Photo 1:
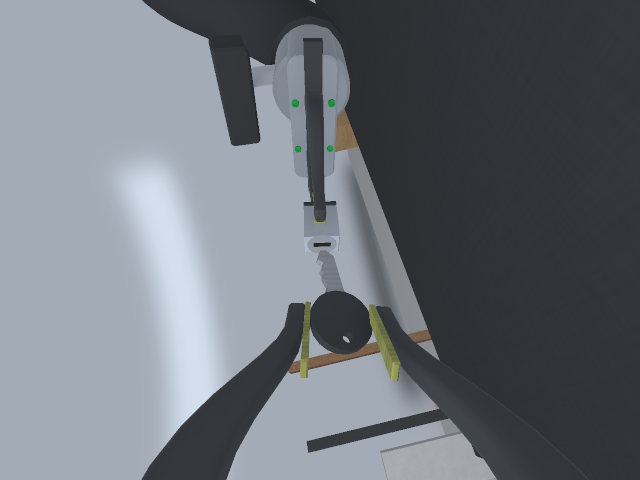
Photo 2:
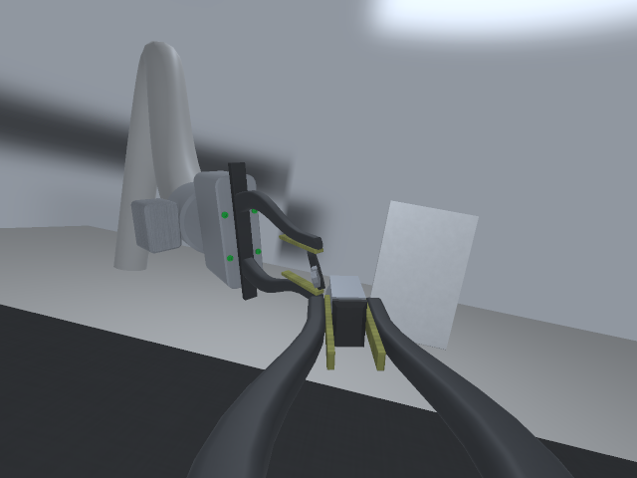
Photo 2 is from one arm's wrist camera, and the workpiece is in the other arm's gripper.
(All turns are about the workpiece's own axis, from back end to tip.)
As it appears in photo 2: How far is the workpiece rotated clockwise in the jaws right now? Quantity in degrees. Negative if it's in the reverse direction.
-15.7
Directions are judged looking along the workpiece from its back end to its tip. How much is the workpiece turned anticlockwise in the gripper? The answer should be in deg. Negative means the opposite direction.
-15.7
